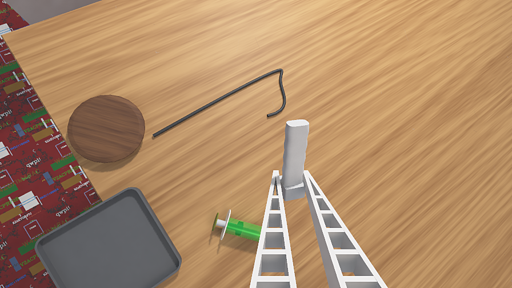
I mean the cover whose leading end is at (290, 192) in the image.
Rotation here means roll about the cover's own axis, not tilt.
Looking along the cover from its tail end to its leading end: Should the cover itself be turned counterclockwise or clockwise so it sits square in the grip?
clockwise

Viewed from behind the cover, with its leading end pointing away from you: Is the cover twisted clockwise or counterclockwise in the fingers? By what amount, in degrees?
counterclockwise, 16 deg

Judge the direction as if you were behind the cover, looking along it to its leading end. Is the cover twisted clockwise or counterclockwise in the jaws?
counterclockwise

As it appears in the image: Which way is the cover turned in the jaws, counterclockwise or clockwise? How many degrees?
counterclockwise, 16 deg
